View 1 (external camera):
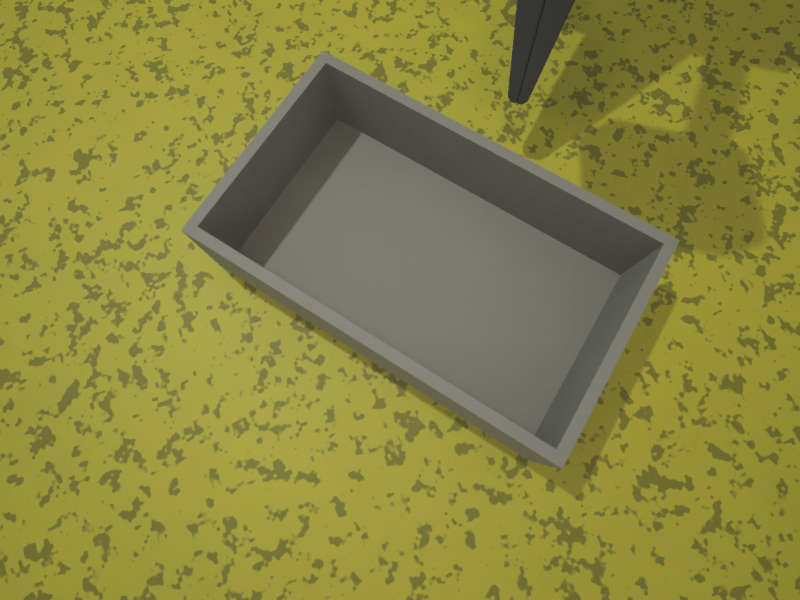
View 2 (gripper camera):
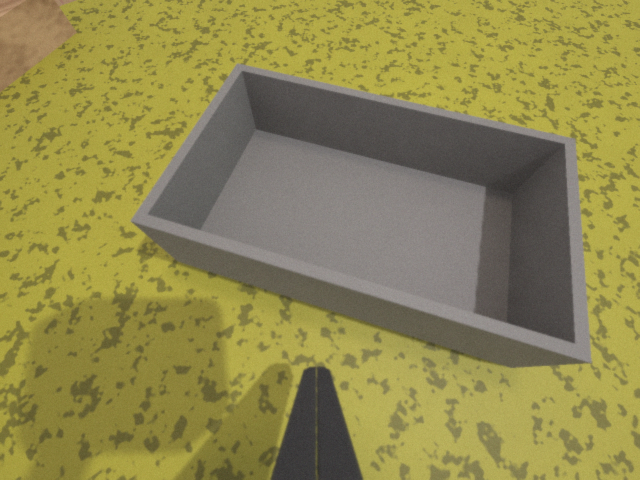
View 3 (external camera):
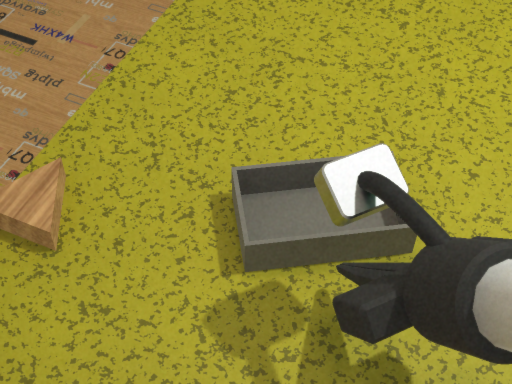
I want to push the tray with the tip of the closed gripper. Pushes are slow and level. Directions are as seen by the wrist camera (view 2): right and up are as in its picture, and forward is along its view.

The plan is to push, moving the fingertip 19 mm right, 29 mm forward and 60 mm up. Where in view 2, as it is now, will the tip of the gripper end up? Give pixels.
(367, 185)

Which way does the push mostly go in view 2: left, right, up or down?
up

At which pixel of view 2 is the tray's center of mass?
(361, 210)

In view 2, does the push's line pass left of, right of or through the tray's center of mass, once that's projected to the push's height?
Through it

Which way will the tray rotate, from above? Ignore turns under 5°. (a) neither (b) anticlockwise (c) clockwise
a
